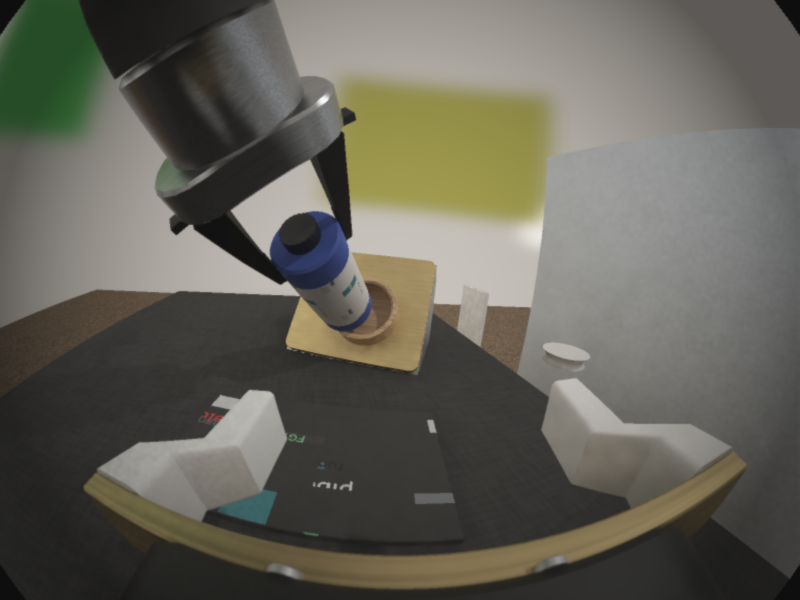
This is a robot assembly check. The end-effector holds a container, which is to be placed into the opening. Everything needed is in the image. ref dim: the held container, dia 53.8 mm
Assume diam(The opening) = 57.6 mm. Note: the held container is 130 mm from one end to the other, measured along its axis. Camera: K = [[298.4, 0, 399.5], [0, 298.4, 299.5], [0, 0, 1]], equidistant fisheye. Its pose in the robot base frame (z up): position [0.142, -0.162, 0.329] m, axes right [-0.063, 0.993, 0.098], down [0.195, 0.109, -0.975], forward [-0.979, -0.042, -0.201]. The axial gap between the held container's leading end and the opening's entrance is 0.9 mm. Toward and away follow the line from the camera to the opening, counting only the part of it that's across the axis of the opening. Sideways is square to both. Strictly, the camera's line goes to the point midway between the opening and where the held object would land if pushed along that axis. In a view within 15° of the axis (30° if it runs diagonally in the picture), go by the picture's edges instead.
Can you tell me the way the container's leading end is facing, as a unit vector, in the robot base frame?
[-0.81, 0.10, -0.58]
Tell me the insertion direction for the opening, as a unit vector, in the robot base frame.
[-0.79, 0.11, -0.60]
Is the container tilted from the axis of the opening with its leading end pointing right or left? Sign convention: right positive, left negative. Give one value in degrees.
1
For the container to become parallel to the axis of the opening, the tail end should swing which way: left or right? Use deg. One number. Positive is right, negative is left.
1
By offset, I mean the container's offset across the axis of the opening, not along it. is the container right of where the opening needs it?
no
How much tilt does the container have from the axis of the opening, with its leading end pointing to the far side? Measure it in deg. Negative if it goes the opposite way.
1
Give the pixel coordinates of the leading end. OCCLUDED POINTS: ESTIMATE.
(346, 307)
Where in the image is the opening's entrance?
(362, 306)
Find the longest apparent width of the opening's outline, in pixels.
57 px
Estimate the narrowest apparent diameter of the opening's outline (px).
50 px
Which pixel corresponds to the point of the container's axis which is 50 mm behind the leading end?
(331, 284)
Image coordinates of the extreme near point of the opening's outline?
(375, 329)
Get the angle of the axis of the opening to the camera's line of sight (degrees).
28 degrees
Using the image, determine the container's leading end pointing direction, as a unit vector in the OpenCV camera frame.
[0.10, 0.41, 0.91]
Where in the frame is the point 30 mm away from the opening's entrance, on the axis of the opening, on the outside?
(355, 293)
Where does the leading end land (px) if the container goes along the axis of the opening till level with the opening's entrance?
(346, 307)
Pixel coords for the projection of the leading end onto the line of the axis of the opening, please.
(362, 306)
